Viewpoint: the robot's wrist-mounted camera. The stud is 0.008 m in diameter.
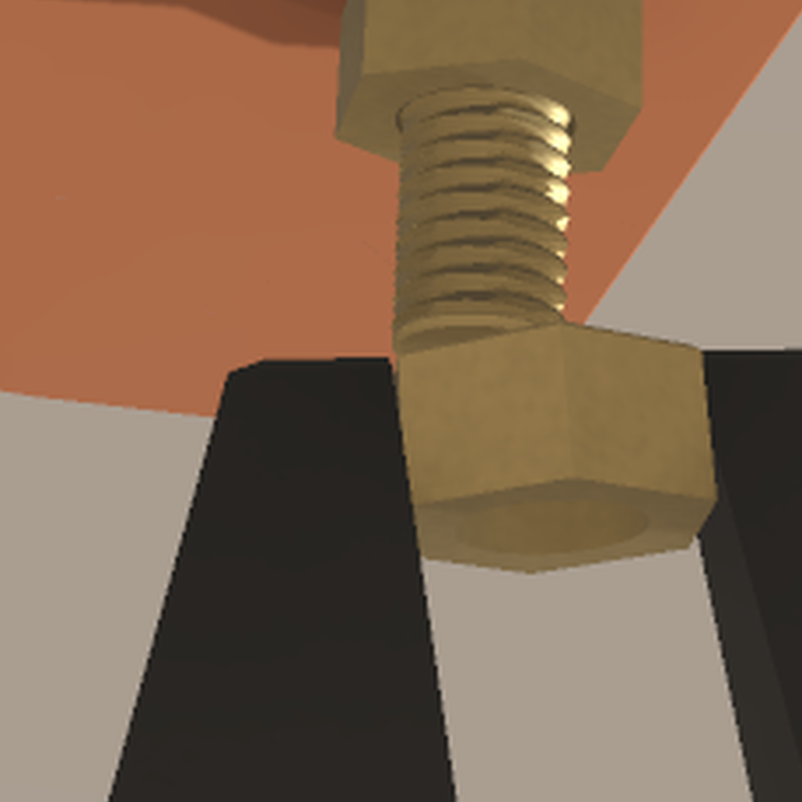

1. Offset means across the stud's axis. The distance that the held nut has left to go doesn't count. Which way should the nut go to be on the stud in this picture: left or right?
left

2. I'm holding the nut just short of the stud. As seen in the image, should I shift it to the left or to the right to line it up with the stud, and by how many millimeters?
To the left, 3 mm

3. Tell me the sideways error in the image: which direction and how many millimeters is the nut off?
Right, 3 mm

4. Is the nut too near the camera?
Yes

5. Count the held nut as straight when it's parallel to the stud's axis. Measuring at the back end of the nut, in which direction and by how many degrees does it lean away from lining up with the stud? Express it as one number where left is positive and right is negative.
-5.9°

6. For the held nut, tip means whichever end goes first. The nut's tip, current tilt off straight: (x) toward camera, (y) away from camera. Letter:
x

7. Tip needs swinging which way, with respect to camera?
Away from the camera.

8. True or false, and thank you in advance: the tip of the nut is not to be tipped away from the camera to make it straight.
False
